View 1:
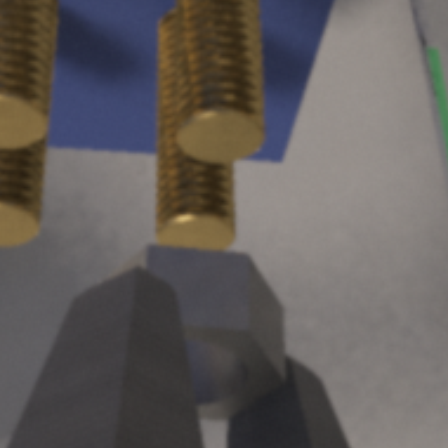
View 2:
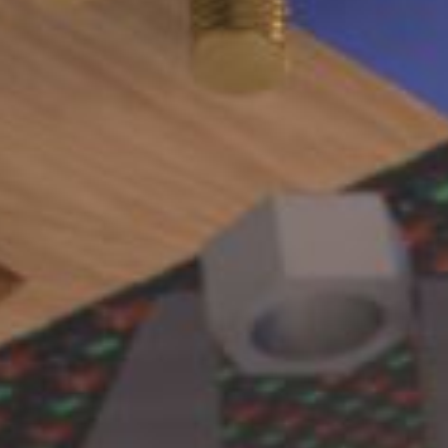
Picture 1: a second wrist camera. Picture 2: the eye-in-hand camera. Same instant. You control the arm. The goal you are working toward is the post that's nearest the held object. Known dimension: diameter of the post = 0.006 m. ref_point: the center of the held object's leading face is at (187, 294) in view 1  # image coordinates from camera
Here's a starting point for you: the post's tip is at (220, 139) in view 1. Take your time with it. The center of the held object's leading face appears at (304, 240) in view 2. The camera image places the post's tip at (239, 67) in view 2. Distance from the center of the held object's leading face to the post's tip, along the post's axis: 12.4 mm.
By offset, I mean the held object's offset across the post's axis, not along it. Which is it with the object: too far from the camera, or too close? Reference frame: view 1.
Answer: Too close to the camera, 2.5 mm.
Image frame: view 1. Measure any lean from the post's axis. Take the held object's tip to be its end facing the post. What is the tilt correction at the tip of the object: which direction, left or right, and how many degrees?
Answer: Left, 2°
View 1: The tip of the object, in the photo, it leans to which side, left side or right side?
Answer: right
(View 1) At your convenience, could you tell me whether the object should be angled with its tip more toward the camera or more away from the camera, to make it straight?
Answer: Toward
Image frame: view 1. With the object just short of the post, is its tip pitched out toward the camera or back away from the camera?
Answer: Back away from the camera
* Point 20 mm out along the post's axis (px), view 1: (227, 440)
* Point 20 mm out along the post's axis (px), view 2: (243, 378)
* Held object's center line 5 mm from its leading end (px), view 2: (318, 326)
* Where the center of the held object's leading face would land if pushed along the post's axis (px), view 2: (295, 62)
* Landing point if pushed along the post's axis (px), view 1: (187, 117)
